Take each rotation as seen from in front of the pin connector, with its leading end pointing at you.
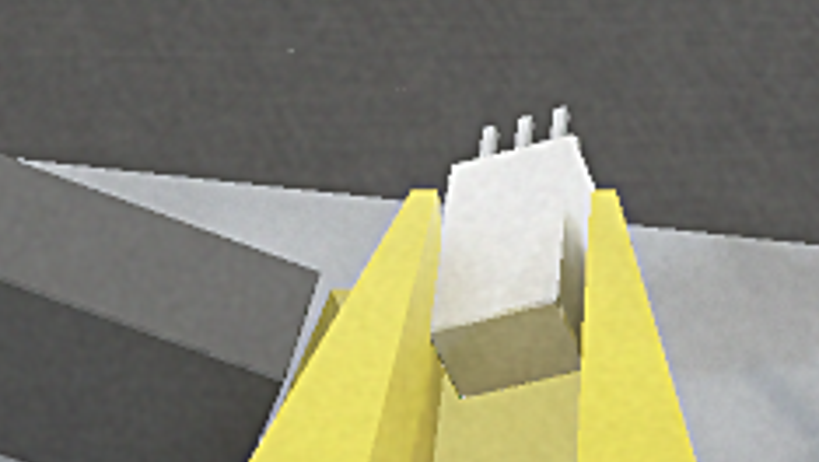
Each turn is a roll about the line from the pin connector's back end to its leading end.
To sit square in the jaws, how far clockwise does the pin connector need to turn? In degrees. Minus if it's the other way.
-19

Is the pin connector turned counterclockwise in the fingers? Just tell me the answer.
no
